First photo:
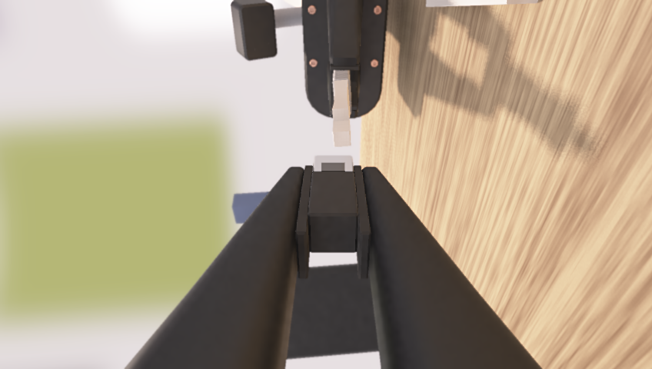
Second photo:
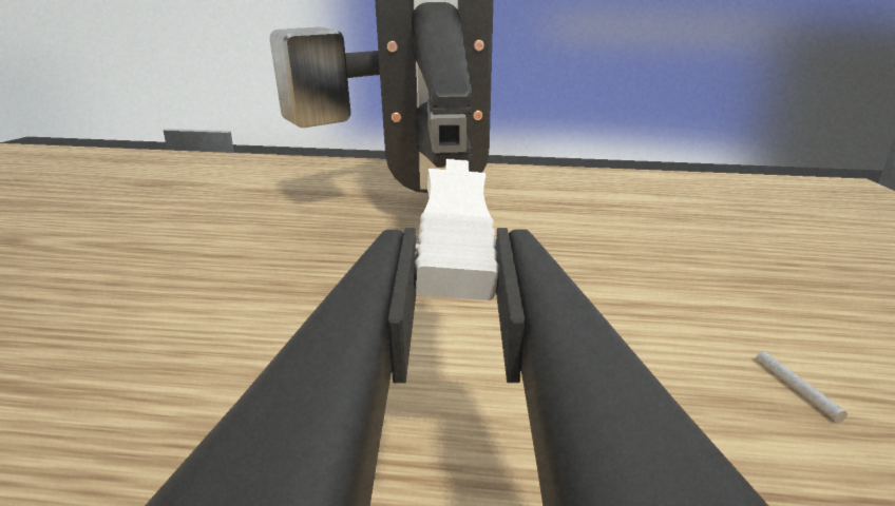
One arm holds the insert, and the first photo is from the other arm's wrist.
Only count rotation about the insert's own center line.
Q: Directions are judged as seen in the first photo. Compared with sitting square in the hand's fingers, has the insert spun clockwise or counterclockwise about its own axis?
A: Counterclockwise
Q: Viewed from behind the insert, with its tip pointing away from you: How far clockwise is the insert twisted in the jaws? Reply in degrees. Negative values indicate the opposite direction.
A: 5
